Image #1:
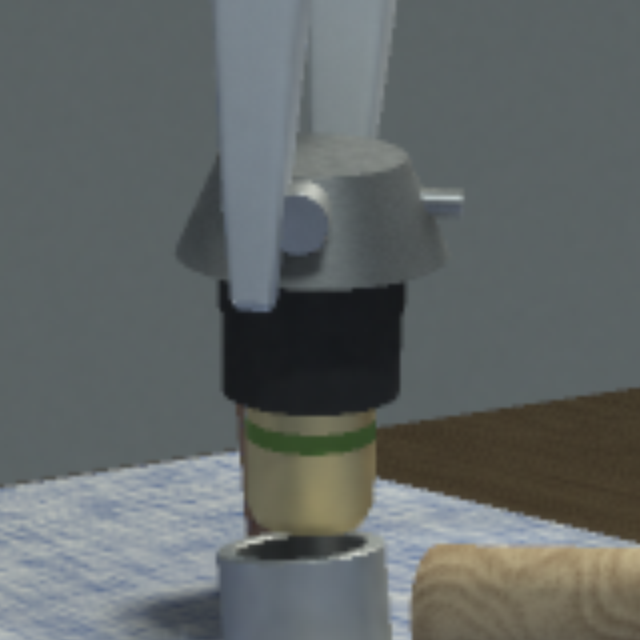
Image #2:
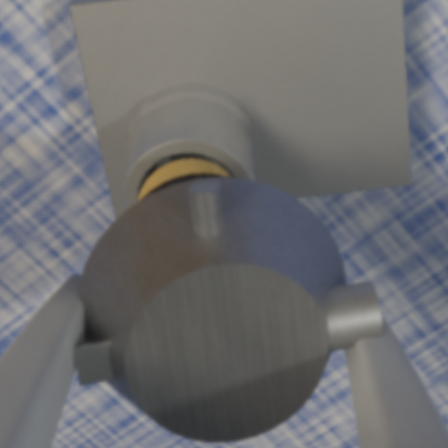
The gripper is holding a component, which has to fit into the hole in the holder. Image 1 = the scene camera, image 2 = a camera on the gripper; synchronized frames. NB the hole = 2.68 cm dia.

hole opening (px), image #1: (300, 545)
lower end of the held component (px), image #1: (310, 518)
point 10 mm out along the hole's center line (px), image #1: (296, 497)
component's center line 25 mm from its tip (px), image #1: (311, 401)
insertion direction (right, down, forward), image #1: [0.06, 0.98, 0.20]
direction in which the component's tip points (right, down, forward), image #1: [-0.03, 0.94, 0.35]
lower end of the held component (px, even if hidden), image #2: (187, 201)
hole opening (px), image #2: (189, 199)
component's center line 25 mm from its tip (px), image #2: (198, 241)
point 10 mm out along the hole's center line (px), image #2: (187, 218)
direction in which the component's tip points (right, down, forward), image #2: [-0.17, -0.34, 0.93]
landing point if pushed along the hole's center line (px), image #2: (188, 191)
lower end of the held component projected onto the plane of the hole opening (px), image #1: (312, 545)
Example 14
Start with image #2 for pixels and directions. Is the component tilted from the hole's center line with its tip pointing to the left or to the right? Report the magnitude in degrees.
7° left
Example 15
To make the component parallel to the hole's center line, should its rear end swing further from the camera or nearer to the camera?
further
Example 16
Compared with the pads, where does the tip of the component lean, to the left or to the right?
left
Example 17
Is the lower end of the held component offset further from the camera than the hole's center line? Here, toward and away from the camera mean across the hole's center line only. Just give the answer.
no
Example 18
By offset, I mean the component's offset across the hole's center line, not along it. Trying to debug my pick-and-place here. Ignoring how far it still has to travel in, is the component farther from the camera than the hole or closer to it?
Closer
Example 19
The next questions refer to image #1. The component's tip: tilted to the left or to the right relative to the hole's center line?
left
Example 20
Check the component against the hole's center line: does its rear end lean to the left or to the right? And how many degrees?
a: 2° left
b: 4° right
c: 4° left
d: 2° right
b
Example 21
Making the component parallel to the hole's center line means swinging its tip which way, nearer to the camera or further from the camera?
nearer
